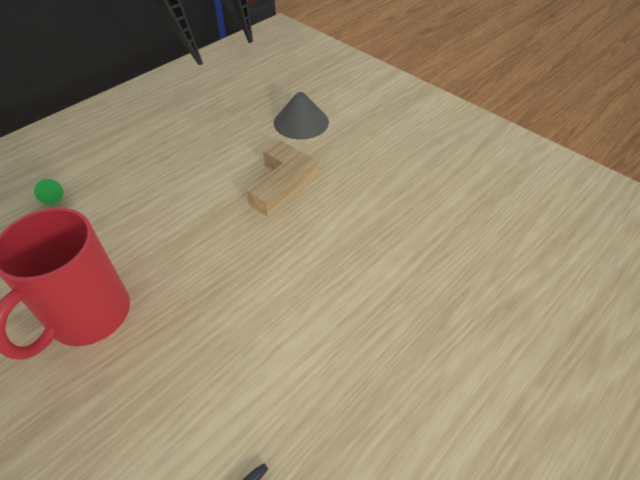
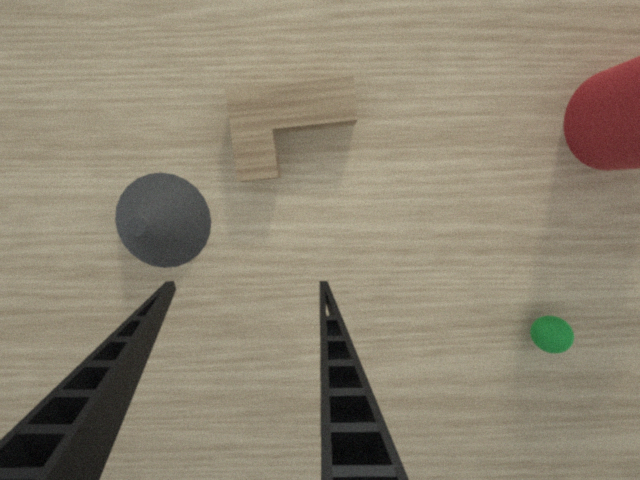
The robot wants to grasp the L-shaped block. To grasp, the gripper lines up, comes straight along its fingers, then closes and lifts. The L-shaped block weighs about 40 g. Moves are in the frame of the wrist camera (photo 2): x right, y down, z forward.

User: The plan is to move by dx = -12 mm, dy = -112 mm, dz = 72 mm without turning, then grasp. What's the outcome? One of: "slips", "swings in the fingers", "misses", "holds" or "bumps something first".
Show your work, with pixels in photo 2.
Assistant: Open fingertips: (202, 88) and (299, 88)
Their height above the table: 32 mm
Way in: clear.
Between the pads: nothing. They close 11 mm short of it.
Answer: misses

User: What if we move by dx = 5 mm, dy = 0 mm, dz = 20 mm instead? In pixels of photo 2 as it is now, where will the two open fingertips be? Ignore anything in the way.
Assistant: (203, 279) and (330, 279)

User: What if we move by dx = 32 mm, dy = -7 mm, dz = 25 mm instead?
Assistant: (262, 264) and (385, 264)
